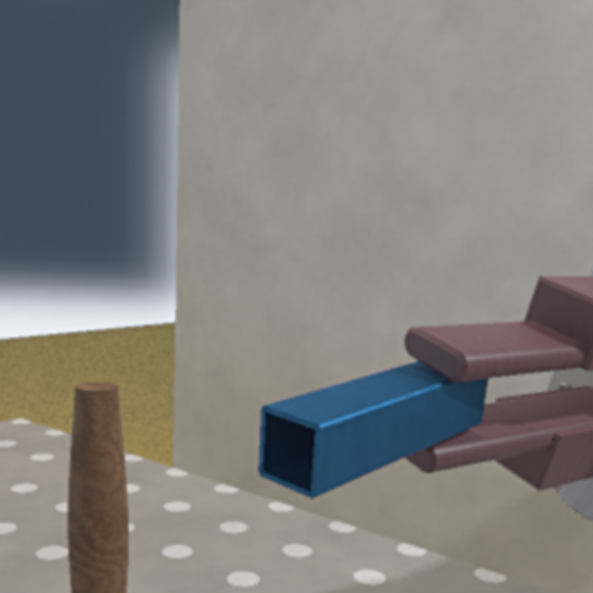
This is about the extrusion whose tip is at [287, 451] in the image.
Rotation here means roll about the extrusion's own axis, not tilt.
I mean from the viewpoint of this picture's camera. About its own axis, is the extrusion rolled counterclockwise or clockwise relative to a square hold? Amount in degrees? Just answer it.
counterclockwise, 10°
